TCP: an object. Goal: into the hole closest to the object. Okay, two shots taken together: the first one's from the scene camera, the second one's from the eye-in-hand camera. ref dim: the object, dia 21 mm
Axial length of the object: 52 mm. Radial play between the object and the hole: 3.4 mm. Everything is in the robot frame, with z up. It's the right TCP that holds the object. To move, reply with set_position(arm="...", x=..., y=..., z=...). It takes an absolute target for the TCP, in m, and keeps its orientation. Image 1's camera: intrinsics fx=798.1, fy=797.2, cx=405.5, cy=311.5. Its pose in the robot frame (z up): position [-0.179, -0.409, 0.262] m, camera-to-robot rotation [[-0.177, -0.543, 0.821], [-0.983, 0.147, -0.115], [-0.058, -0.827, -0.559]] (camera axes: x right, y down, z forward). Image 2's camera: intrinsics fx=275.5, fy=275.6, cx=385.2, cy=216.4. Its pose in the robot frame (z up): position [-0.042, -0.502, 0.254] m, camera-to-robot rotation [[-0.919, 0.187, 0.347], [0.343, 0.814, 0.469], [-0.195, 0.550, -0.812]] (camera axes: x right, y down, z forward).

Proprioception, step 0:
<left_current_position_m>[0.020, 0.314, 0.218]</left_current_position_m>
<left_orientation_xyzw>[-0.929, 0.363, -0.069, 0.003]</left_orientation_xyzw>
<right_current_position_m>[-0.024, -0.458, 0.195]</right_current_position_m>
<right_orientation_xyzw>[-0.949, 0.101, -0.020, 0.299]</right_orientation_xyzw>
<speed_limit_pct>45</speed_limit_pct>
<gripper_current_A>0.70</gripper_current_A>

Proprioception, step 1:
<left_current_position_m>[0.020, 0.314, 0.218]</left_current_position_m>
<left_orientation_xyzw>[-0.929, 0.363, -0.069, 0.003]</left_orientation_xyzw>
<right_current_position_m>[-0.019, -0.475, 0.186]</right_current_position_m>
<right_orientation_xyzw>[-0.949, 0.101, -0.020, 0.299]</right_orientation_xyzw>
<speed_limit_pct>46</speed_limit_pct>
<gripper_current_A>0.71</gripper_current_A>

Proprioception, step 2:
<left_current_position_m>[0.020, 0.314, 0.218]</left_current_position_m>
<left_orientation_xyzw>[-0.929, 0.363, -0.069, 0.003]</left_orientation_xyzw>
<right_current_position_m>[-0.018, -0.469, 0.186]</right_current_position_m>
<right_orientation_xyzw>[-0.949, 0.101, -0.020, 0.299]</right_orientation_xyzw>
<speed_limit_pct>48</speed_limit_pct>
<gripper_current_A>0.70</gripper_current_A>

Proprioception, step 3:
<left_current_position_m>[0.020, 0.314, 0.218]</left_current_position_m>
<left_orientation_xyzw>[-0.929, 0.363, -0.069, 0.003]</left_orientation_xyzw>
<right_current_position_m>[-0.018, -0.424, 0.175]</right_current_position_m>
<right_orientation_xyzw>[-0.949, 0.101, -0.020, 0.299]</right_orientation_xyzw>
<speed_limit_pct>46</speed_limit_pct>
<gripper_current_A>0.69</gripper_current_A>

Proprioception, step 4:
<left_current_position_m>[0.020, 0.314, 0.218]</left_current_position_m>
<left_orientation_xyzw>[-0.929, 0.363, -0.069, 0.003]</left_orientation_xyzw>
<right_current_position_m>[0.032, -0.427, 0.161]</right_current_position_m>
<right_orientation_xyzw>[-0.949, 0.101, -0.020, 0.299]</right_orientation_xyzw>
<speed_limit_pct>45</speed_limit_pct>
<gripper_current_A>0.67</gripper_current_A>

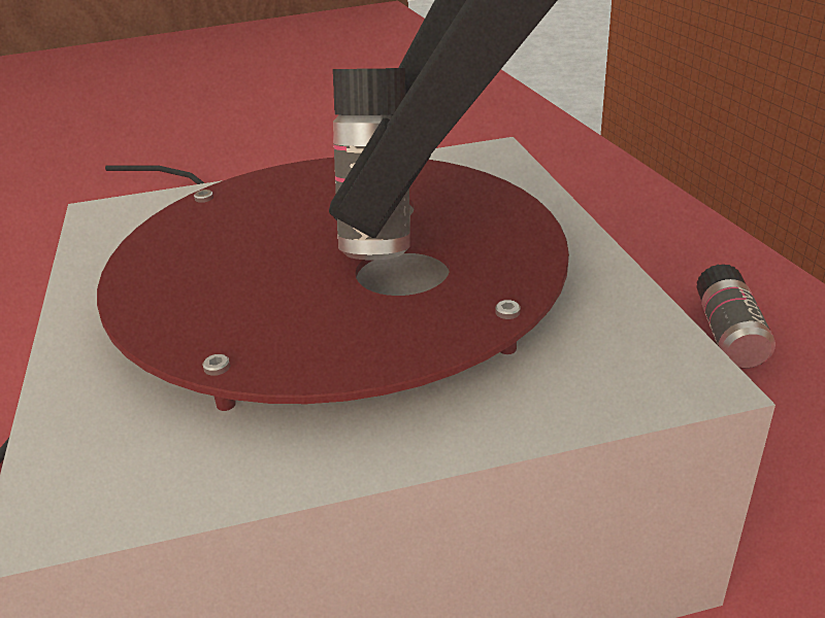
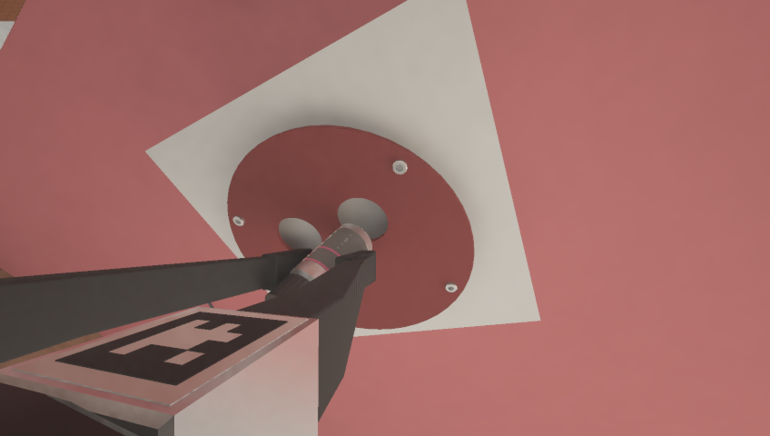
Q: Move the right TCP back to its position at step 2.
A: set_position(arm="right", x=-0.018, y=-0.469, z=0.186)
